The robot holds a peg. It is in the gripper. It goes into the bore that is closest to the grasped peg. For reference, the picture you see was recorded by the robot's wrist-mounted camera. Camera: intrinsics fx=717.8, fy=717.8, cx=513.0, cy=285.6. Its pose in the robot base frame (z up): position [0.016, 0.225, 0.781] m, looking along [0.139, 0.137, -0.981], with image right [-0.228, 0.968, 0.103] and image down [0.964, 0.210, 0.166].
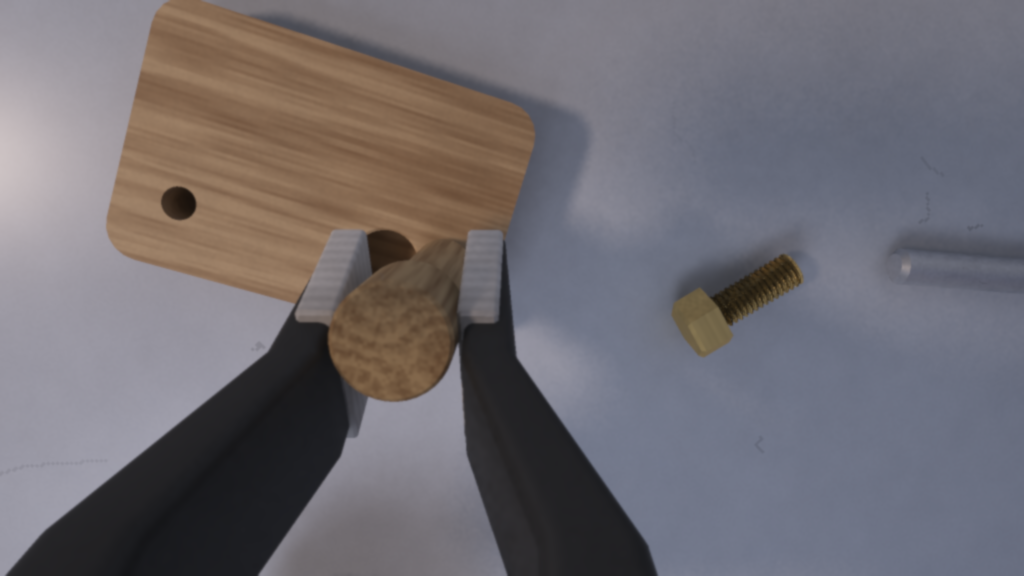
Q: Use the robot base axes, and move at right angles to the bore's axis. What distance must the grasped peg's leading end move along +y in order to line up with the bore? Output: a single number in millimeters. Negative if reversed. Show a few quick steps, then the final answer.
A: Move right ≈ -11.1 mm, along [-0.23, 0.97, 0.00]
Move down in the image ≈ -1.0 mm, along [0.97, 0.23, 0.00]
y: -11.1 × 0.97 + -1.0 × 0.23 = -11.0 mm
Final answer: -11.0
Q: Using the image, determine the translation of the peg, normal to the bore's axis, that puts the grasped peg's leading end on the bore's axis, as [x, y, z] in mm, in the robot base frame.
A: [1.6, -11.0, 0.0]
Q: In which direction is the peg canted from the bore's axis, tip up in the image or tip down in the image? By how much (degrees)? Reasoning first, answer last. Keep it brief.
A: Tip at (443, 267)
50 mm back along its center line: (396, 334)
If it were straight, that would be at (446, 325)
The difference has a component of 8.8 px down in the image
At about 7.94 px/mm, that's 8.8 / 7.94 = 1.1 mm
Its back end leans asin(1.1 / 50) = 1° that way, so its tip points up in the image
Final answer: Up, 1 deg
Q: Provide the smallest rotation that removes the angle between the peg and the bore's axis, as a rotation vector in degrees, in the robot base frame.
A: [-6, -3, 0]
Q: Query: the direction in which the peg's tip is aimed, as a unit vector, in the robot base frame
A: [-0.05, 0.11, -0.99]
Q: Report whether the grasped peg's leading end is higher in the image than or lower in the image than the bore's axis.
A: Lower
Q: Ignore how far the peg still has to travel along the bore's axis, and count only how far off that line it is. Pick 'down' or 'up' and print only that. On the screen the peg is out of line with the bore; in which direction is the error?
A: down
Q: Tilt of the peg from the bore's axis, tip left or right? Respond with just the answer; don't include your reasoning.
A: Right
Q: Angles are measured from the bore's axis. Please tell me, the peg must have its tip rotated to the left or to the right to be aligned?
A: To the left.
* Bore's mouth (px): (384, 262)
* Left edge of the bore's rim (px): (351, 263)
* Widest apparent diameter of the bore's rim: 66 px
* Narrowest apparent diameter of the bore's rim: 64 px
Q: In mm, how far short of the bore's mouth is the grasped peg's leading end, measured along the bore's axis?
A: Can't tell exactly when looking along the axis: roughly 0 to 12 mm. A look from the side would help.
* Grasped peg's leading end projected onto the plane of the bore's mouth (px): (443, 267)
